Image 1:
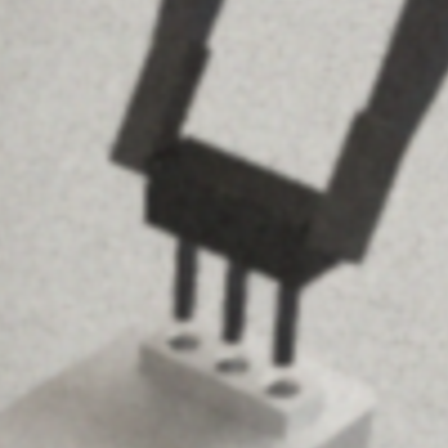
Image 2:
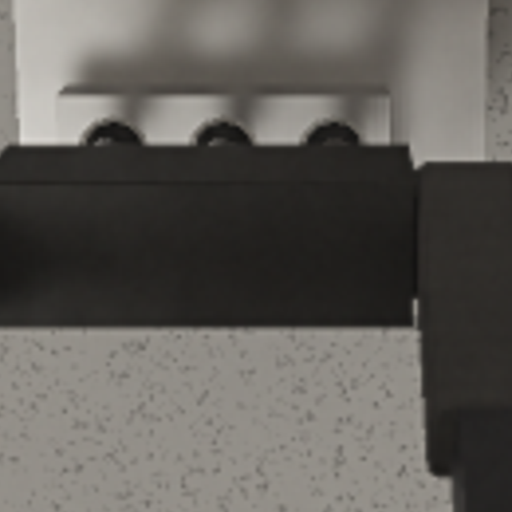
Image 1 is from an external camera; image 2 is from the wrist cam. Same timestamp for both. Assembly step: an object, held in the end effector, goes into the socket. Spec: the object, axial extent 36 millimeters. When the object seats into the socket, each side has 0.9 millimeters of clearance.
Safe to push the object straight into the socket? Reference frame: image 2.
Yes. It's lined up and straight, so push it straight in.
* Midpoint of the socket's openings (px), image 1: (231, 363)
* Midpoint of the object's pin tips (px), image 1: (232, 338)
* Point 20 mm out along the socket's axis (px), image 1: (239, 276)
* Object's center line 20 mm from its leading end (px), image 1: (239, 250)
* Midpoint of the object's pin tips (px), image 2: (221, 160)
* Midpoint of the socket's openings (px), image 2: (223, 152)
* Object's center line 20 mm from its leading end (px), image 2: (209, 209)
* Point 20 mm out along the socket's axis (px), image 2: (212, 198)
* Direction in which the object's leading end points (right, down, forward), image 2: [0.00, -0.23, 0.97]
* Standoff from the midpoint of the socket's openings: 6.0 mm
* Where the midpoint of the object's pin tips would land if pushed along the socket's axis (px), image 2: (224, 148)
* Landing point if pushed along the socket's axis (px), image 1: (230, 364)

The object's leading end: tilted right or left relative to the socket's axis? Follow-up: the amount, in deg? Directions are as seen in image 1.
0°

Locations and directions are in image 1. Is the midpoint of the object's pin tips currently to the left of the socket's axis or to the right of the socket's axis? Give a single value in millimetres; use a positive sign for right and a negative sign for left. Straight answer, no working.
-0.3
